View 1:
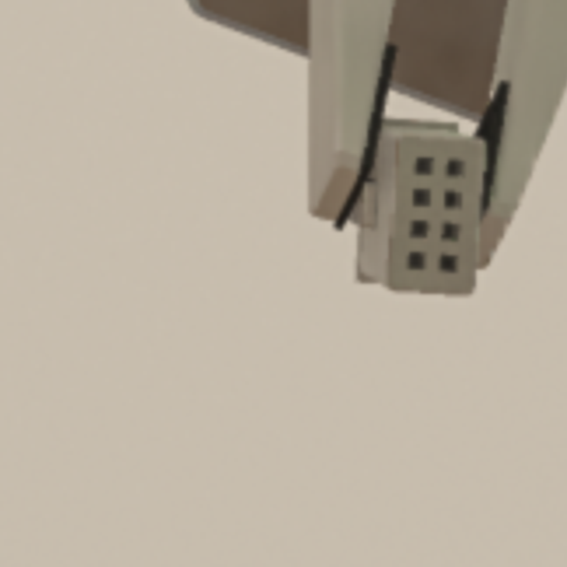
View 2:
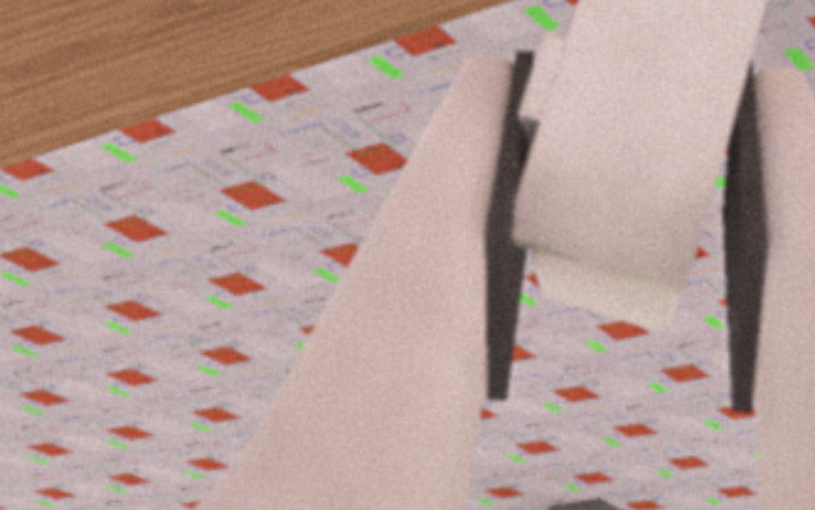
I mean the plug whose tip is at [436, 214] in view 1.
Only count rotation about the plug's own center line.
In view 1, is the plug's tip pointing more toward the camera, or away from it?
Toward
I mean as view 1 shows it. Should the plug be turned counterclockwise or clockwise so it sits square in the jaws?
Clockwise
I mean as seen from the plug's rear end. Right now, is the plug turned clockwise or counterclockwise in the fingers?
Clockwise
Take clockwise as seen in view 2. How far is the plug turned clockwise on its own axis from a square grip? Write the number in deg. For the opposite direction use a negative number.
14
